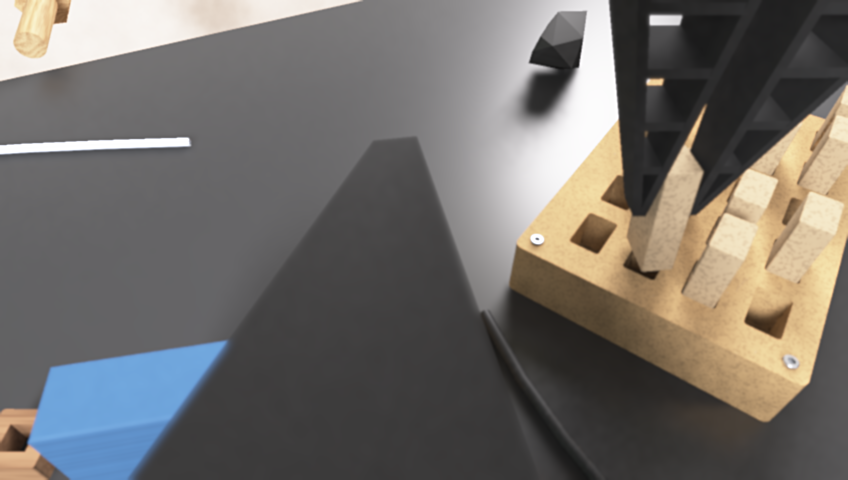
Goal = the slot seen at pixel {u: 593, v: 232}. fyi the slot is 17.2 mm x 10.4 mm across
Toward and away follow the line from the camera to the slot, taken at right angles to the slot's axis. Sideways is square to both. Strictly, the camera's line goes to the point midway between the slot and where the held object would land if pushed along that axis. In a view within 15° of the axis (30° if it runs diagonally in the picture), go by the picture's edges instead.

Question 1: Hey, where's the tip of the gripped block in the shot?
(648, 252)
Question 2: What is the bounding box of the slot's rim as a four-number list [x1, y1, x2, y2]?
[568, 212, 618, 255]
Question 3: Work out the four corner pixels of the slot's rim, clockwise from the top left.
(589, 212), (618, 224), (597, 255), (568, 241)
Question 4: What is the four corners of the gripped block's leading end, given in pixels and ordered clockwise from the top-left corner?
(625, 236), (655, 233), (673, 269), (641, 272)
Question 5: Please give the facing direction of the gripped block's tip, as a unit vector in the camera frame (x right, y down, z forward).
[0.08, 0.73, 0.68]
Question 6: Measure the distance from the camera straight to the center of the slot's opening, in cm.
19.5 cm
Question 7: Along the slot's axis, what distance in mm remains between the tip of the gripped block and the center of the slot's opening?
3.2 mm
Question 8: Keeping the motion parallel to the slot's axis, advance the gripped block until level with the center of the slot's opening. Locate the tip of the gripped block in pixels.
(645, 258)
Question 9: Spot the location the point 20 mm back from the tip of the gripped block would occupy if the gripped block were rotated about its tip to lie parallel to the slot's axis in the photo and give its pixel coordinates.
(669, 205)
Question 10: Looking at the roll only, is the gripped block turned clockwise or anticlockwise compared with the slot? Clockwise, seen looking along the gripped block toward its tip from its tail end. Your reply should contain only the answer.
Anticlockwise
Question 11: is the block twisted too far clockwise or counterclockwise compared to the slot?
counterclockwise
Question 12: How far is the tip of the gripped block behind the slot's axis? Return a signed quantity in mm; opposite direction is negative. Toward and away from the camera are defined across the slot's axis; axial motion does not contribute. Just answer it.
-3.6
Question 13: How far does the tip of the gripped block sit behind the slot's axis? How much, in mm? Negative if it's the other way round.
-3.6
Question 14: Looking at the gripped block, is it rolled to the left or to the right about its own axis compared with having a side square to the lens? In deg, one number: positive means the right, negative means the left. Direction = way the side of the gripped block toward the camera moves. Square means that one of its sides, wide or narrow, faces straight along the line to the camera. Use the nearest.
28
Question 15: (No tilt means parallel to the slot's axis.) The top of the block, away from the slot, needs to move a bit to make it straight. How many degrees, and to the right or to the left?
6° to the right
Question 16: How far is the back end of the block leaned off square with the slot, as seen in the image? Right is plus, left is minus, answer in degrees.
-6°
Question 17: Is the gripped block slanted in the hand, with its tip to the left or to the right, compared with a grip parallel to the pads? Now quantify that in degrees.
Right, 5 degrees
